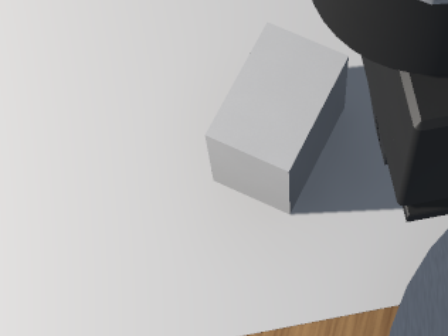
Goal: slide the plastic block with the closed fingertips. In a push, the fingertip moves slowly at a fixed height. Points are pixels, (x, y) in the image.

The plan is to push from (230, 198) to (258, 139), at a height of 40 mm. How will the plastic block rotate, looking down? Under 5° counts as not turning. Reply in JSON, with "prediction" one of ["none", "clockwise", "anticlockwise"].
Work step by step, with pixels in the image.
In the image, it goes mostly up.
The center of mass is at (278, 120). Projected to the push's height, it's at (278, 101).
The push's line passes through the center of mass.
Pushing up, through the center of mass, slides it with almost no turn.
Answer: {"prediction": "none"}
